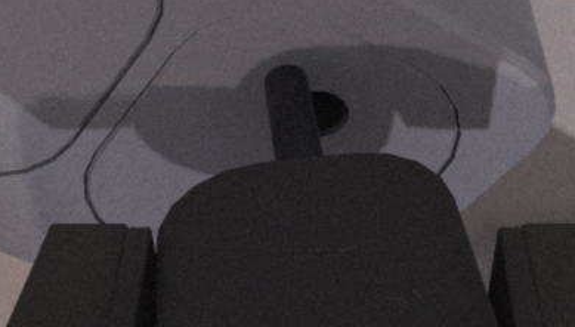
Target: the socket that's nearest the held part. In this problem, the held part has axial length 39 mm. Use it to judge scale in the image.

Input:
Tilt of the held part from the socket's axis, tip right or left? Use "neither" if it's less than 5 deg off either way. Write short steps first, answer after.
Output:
Tip at (287, 149)
20 mm back along its center line: (313, 309)
If it were straight, that would be at (280, 318)
The difference has a component of 31.7 px right
At about 11.44 px/mm, that's 31.7 / 11.44 = 2.8 mm
Its tail end leans asin(2.8 / 20) = 8° that way, so its tip points left
Answer: Left

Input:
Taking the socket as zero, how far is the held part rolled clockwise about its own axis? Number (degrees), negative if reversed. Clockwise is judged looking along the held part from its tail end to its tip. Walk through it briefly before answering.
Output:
Across its tip, its midline runs from (267, 151) to (307, 147)
Matched to the socket, that would run from (270, 142) to (304, 156)
So it's rolled about 34° counterclockwise
Answer: -34

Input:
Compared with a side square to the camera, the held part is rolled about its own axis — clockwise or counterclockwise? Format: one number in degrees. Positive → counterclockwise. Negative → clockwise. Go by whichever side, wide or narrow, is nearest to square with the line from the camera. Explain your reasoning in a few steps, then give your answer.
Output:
Across its tip, its midline runs from (267, 151) to (307, 147)
Square to the camera, that would run from (267, 153) to (307, 146)
So it's rolled about 5° clockwise
Answer: -5

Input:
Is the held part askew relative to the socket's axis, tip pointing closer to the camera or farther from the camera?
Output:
Farther

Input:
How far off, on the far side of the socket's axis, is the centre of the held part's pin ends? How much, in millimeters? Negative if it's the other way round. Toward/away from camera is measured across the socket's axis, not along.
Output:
-3.8

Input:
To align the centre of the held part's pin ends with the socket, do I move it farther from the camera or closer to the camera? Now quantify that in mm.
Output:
3.8 mm farther

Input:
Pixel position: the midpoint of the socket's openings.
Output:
(267, 167)

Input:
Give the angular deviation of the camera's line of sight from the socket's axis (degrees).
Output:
48

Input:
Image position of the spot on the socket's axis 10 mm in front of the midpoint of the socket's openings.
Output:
(262, 243)

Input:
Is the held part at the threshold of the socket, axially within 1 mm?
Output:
Yes

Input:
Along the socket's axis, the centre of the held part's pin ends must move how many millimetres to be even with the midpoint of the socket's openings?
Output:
0.9 mm

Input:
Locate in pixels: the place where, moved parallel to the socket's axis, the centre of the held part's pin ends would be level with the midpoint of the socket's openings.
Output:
(288, 143)

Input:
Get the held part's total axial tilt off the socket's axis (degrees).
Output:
9
